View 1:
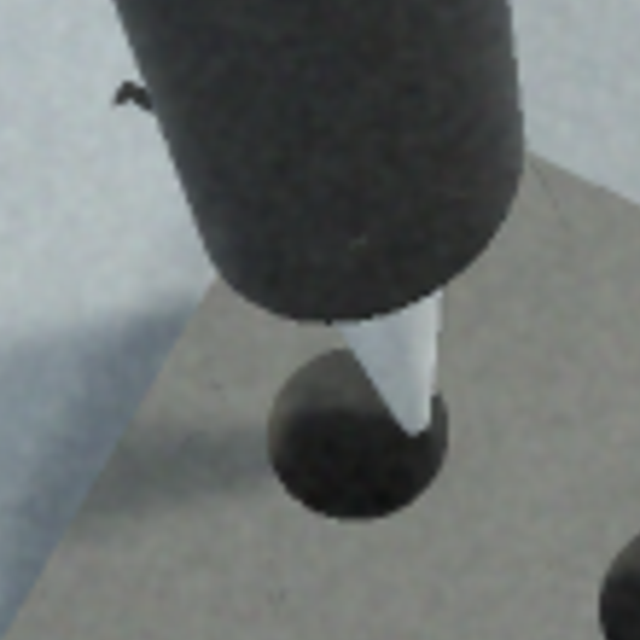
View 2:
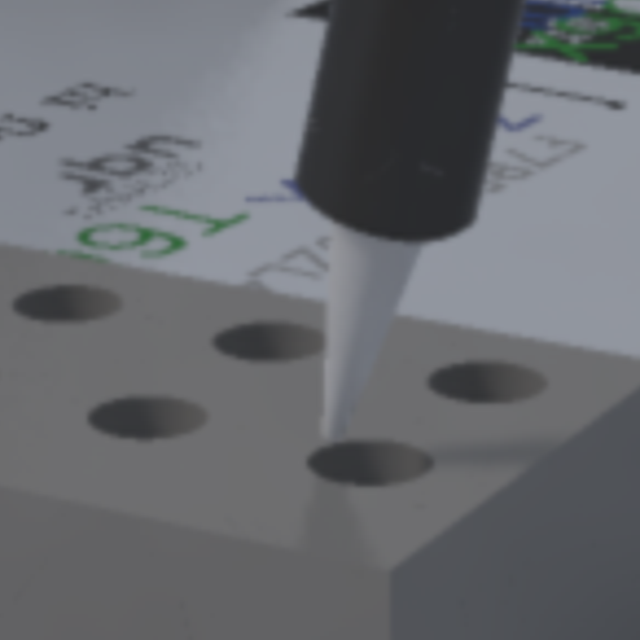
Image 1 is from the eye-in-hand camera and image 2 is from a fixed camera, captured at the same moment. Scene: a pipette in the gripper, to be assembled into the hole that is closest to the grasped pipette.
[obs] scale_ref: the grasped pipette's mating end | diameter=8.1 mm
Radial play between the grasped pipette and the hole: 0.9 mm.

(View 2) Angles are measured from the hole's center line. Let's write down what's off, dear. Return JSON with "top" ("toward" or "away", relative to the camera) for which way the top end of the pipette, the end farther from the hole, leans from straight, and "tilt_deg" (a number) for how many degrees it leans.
{"top": "toward", "tilt_deg": 5}
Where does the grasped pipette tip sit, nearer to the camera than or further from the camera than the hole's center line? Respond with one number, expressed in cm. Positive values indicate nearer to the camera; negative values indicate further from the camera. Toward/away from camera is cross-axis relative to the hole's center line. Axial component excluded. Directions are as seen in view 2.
-0.02
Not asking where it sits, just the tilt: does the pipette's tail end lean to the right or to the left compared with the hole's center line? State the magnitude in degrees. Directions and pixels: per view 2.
Right, 12 degrees
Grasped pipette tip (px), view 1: [414, 418]
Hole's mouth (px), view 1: [357, 433]
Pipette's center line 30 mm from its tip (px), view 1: [323, 31]
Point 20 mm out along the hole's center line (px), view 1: [388, 238]
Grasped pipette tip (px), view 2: [332, 436]
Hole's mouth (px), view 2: [370, 462]
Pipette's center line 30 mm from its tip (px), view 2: [408, 91]
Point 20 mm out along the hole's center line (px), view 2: [364, 221]
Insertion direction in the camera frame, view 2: [0.04, 0.98, 0.17]
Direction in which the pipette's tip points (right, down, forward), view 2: [-0.16, 0.95, 0.27]
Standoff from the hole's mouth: 0.21 cm
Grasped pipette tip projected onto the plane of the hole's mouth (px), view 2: [333, 461]
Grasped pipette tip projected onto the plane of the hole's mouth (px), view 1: [411, 436]
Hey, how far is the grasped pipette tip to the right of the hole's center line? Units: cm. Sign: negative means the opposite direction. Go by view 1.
0.29
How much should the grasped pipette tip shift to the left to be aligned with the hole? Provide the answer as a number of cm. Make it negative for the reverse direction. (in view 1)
0.29
